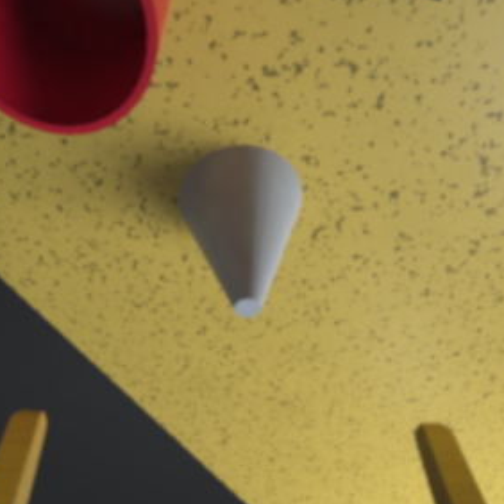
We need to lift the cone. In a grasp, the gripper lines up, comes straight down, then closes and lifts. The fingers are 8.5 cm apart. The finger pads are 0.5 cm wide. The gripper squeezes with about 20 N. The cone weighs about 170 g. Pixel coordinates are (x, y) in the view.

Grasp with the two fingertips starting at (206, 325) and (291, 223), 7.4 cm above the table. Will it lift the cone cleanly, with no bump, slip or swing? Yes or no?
Yes
